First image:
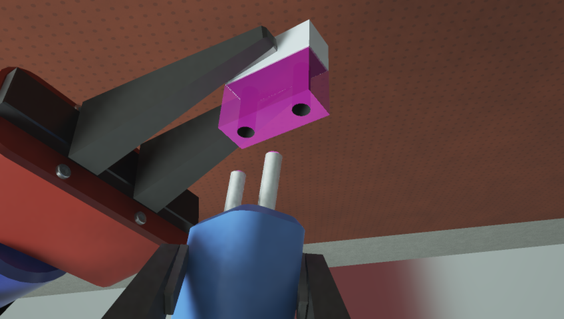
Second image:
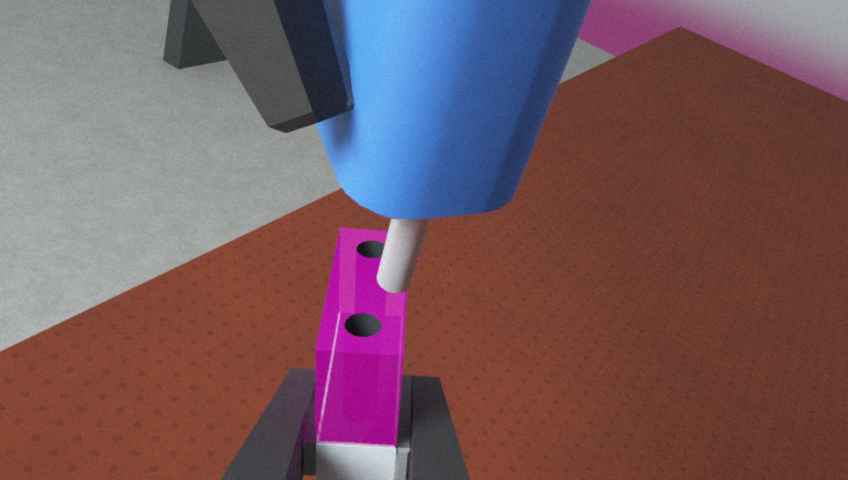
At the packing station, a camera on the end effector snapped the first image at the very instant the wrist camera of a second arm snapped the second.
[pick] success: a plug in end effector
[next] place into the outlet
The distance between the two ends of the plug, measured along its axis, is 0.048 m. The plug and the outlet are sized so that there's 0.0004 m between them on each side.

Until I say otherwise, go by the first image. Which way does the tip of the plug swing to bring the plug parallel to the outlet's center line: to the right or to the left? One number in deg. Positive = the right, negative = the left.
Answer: -4
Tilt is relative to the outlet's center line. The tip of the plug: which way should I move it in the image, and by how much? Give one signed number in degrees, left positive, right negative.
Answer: 4°
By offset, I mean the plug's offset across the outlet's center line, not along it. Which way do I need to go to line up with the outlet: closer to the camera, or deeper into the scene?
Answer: Closer to the camera.
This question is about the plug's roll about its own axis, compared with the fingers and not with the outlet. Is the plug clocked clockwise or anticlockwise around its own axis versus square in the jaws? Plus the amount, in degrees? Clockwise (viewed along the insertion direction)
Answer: clockwise, 30 degrees
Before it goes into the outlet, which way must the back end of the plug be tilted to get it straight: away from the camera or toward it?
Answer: The back end must be tilted 13° toward the camera.
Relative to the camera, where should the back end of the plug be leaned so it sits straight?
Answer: Toward the camera
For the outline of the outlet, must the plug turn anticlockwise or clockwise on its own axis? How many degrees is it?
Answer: clockwise, 22 degrees
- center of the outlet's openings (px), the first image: (272, 121)
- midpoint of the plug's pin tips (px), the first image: (255, 163)
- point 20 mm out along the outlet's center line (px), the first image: (268, 178)
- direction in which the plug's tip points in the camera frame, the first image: [0.13, -0.91, 0.40]
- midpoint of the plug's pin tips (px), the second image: (371, 229)
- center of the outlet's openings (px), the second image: (368, 284)
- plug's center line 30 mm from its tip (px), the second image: (417, 29)
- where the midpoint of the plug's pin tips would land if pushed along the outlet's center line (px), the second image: (368, 305)
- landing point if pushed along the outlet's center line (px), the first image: (258, 128)
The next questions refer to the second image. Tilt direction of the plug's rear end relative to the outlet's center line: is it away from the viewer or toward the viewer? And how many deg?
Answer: toward, 12 degrees
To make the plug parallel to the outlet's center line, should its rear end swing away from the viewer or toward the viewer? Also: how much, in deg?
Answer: away, 12 degrees
